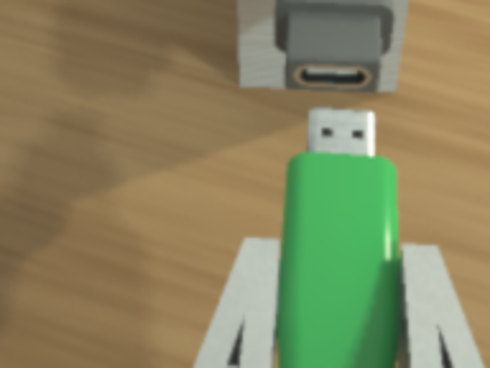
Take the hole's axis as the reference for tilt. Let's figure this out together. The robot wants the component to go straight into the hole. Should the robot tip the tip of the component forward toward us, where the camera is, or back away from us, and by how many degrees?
Back away from us, 6 degrees.
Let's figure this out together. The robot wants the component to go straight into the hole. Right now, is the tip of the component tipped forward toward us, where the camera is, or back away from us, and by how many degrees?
Forward toward us, 6 degrees.
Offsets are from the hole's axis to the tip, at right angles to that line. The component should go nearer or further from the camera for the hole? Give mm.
Further, 3.2 mm.
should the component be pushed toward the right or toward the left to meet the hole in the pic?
toward the left
